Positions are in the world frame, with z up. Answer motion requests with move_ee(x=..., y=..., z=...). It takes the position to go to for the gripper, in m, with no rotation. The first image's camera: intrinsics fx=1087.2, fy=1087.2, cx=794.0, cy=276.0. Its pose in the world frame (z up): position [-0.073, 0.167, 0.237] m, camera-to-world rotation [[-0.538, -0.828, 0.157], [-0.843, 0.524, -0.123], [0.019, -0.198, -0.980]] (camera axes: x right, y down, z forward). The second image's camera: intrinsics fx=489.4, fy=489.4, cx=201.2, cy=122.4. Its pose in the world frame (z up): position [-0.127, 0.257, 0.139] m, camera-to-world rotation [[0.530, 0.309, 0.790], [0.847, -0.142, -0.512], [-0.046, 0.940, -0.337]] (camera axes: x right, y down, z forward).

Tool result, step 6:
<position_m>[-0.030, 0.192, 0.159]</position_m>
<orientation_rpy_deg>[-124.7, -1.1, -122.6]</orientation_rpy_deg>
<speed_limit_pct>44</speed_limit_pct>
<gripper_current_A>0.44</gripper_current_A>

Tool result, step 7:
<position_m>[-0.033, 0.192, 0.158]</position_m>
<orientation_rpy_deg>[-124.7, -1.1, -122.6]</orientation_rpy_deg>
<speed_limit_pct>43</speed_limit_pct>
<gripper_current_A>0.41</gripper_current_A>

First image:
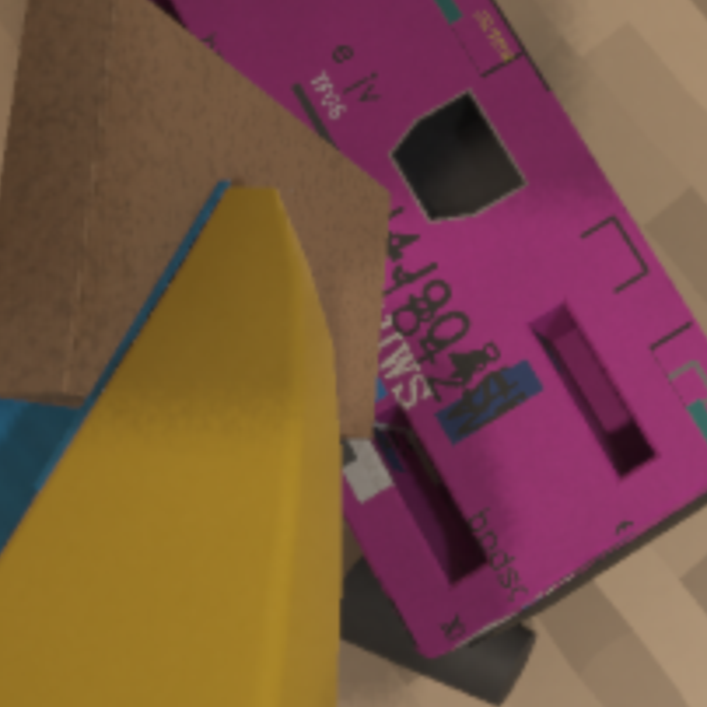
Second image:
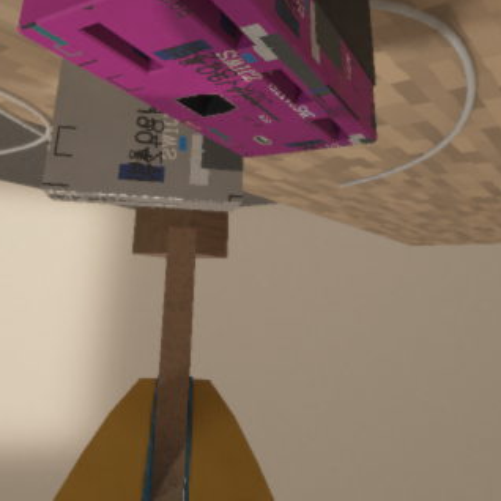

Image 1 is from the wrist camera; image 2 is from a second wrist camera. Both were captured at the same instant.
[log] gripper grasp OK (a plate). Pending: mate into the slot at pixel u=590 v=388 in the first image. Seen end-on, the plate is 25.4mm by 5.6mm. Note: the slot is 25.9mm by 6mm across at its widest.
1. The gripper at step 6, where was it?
[-0.030, 0.192, 0.159]

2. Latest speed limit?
43%

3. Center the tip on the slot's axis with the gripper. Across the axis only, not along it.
move_ee(x=-0.045, y=0.180, z=0.158)
